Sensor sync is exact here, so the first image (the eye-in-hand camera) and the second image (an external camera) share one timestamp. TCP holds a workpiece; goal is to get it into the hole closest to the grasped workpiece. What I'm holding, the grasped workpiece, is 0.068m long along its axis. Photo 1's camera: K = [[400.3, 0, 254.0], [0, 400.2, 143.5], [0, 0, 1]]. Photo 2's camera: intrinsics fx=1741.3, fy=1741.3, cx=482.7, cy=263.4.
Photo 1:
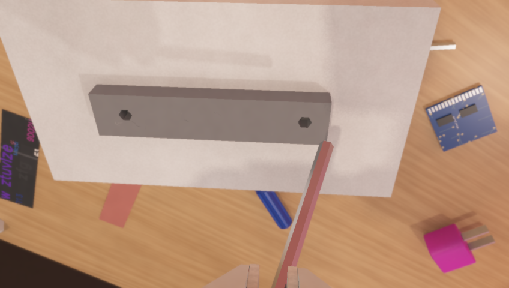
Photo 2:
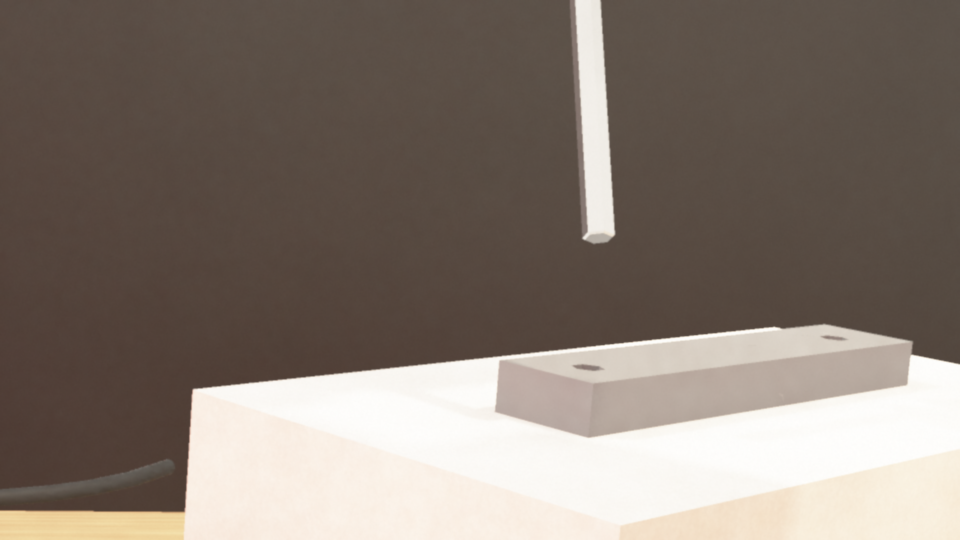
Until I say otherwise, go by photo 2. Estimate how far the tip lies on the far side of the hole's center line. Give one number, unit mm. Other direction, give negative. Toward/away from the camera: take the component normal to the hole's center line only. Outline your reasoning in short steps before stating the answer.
Photo 2: tip at (598, 238), hole at (588, 367)
Photo 1: tip at (326, 144), hole at (304, 122)
Let g be the gap along the axis, d the offset away from photo 2's camera, and s the offset to the right in photo 2
s ≈ -0.2 mm
In photo 2 it looks 17.2 mm out along the axis: 0.98 g + 0.18 d = 17.2
In photo 1 it looks 6.2 mm across the axis (right is positive): -0.84 d - 0.54 s = 6.2
Solving: g = 18.9 mm, d = -7.3 mm
So: -7.3
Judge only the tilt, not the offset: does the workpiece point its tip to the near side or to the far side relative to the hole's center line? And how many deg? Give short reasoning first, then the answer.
If it were straight, the workpiece would be seen about 84° from end-on
It's seen about 113° from end-on
Its rear end leans 113 - 84 = 29° to the far side, so its tip points to the near side
So: Near side, 29°
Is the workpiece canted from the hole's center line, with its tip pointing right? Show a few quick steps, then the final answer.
Tip at (598, 238)
30 mm back along its center line: (587, 39)
If it were straight, that would be at (619, 10)
The difference has a component of 30.1 px left
At about 7.42 px/mm, that's 30.1 / 7.42 = 4.1 mm
Its rear end leans asin(4.1 / 30) = 8° that way, so its tip points right
So: Yes
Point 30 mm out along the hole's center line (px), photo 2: (607, 151)
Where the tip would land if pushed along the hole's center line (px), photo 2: (586, 376)
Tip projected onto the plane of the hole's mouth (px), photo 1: (322, 111)
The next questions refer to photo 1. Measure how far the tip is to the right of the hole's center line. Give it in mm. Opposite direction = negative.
6.4
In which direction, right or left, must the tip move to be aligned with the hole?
Left
